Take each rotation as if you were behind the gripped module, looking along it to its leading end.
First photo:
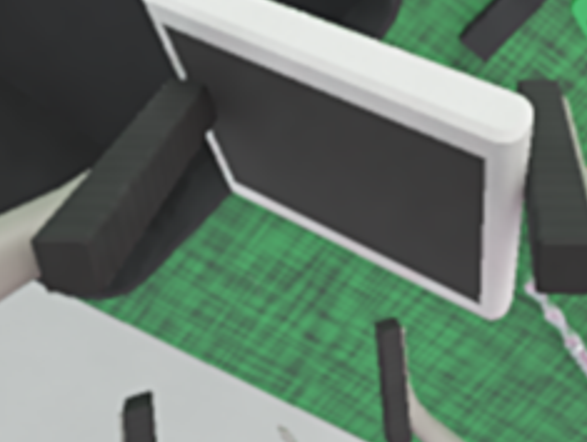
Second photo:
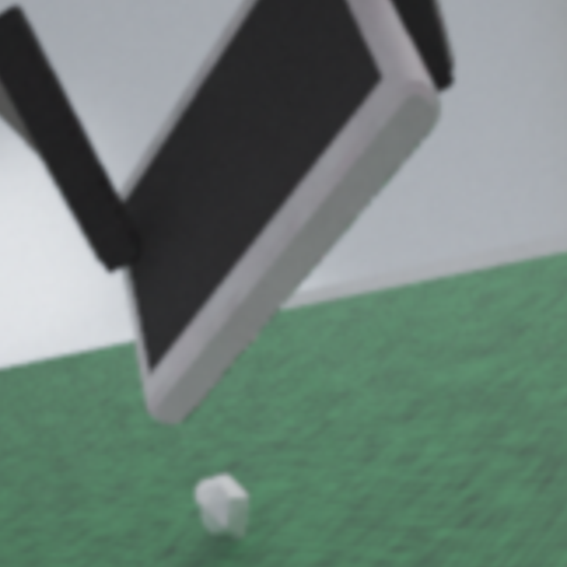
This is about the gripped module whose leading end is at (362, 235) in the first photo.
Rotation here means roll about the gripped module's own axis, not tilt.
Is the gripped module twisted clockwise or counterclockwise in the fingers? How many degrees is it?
clockwise, 26 degrees
